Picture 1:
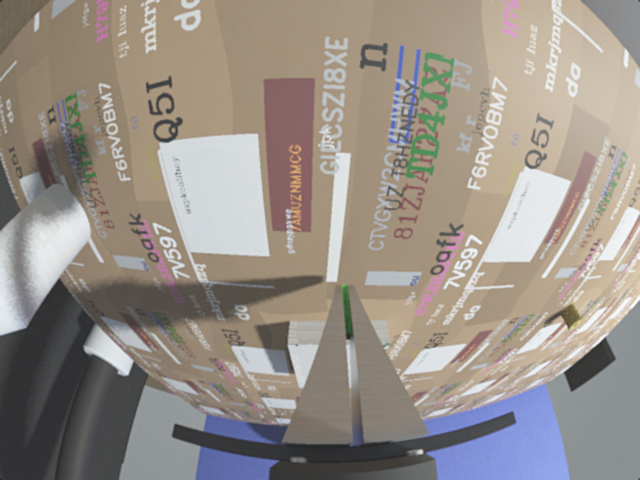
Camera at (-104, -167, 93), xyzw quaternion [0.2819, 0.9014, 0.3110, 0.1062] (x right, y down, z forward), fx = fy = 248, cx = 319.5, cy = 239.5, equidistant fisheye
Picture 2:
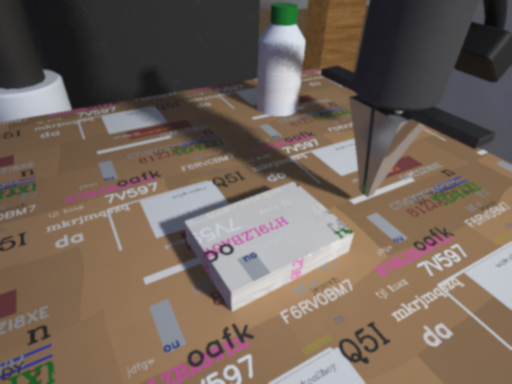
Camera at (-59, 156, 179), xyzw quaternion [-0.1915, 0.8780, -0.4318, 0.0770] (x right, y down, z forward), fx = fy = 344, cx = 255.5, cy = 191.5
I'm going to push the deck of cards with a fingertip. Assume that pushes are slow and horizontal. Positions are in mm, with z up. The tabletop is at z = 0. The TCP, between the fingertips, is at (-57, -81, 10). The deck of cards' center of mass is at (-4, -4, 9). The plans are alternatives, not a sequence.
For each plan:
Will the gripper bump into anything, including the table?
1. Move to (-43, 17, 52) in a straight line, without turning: No
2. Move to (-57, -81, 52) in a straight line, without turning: No
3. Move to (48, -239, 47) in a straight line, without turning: Yes
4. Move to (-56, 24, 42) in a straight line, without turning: No
